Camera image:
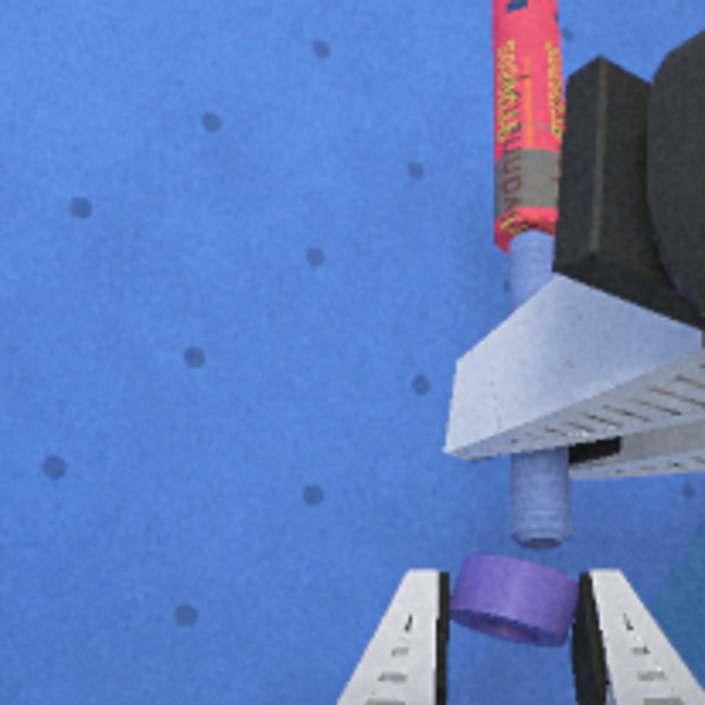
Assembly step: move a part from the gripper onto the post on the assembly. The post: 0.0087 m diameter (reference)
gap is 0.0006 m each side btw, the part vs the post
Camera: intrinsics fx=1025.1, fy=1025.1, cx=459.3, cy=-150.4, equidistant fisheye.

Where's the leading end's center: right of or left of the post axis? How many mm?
2.7 mm left
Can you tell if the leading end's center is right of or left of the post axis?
Left
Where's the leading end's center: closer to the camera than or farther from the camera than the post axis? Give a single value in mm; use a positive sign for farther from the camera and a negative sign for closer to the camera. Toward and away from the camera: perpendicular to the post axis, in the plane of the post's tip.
-1.2
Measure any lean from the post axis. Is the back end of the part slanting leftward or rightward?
It slants leftward.
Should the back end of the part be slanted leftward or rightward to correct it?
It should be slanted rightward.
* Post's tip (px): [541, 543]
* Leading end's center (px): [522, 574]
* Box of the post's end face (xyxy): [520, 537, 562, 549]
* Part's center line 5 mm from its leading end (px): [512, 605]
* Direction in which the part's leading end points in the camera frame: [0.30, -0.55, 0.78]
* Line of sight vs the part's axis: 76°
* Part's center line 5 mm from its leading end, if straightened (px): [522, 606]
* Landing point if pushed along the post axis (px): [522, 542]
